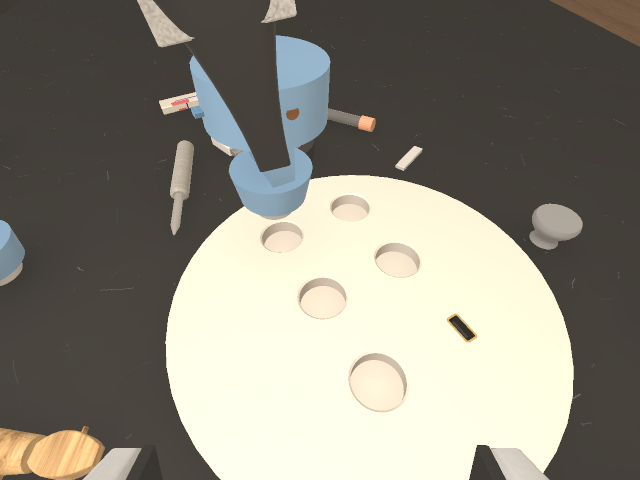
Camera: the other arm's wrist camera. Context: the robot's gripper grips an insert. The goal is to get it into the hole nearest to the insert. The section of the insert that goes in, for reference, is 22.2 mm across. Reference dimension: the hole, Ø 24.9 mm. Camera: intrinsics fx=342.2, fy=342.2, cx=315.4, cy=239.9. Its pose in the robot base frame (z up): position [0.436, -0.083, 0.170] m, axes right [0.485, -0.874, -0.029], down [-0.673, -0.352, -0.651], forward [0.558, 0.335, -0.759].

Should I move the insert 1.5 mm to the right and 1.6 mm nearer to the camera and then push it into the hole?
No. Swing the insert's top 3° to the left, pivoting on its leading end. Then make that move, and guide it straight in.

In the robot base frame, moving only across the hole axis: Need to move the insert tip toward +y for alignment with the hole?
no

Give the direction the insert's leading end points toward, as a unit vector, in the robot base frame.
[-0.04, 0.04, -1.00]

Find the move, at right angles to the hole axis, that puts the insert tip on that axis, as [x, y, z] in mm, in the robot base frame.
[-0.2, -2.2, 0.0]
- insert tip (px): (274, 206)
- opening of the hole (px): (282, 235)
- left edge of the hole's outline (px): (261, 238)
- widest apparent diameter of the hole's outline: 41 px
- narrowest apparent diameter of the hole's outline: 30 px
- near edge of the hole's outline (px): (284, 251)
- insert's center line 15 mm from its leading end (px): (272, 185)
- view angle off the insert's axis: 47°
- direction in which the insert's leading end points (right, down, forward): [-0.02, 0.66, 0.75]
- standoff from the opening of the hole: 23.2 mm
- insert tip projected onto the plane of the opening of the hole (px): (279, 234)
